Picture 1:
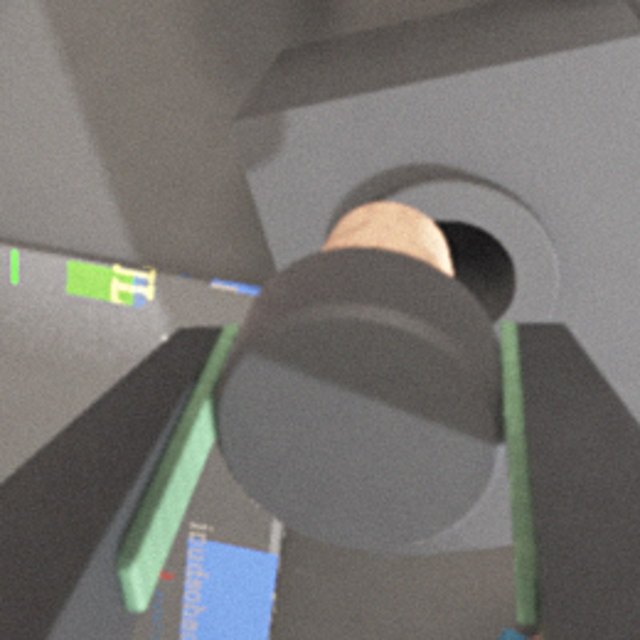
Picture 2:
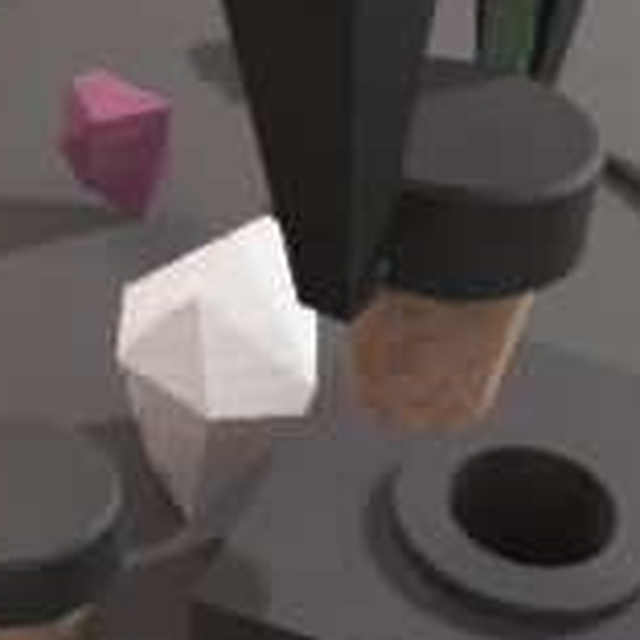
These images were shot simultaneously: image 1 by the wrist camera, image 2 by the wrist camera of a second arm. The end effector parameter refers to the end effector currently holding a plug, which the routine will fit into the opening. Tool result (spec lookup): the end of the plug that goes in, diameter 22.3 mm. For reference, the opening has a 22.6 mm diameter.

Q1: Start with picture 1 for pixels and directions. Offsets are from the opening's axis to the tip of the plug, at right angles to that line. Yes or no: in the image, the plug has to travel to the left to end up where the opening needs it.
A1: No

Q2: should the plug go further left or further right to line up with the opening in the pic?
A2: further right

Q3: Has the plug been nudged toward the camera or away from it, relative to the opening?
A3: Toward it

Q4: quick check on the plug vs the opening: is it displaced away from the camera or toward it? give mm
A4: toward the camera, 14 mm

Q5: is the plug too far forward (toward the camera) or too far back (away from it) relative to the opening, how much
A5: too far forward, 14 mm
